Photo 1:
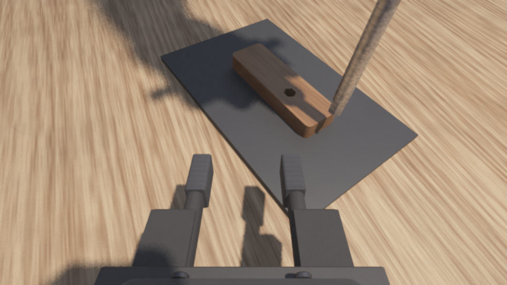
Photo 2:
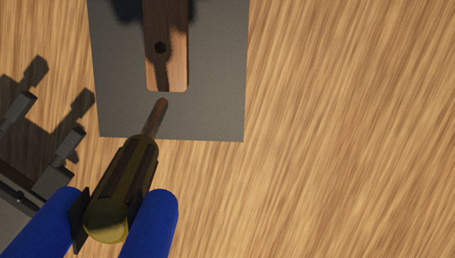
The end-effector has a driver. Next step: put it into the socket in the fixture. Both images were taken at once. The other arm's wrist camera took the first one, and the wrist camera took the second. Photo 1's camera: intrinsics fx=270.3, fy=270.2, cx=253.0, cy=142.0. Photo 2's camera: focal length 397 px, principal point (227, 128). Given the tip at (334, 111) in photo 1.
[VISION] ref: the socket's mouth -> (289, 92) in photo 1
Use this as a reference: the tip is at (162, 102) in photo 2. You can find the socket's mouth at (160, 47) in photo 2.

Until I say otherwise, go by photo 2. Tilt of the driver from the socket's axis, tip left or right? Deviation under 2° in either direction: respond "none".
Left
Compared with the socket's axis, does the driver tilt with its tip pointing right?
No
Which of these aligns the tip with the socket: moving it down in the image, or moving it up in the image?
Up
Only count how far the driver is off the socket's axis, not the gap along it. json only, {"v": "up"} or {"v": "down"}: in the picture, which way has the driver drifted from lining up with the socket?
{"v": "down"}
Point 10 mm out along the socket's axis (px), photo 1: (292, 81)
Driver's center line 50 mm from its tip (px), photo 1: (370, 38)
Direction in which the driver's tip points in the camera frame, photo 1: [-0.10, 0.60, 0.79]
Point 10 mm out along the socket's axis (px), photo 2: (157, 50)
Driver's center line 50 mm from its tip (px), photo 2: (151, 128)
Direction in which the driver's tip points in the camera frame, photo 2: [-0.02, -0.36, 0.93]
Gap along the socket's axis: 0.0116 m
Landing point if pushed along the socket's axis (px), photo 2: (165, 98)
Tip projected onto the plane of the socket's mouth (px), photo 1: (329, 123)
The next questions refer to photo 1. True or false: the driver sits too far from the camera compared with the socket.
False
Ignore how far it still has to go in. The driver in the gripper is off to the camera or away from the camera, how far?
To the camera, 18.1 mm.
